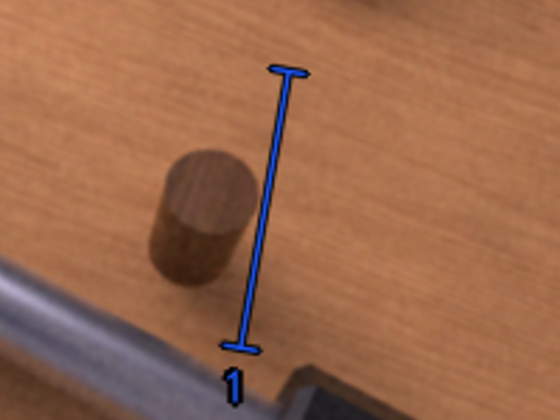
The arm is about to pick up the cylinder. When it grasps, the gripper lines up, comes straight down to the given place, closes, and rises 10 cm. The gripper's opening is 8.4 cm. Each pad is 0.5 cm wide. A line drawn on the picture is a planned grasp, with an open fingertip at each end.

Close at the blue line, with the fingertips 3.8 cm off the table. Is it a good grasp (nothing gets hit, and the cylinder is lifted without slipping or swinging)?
No.
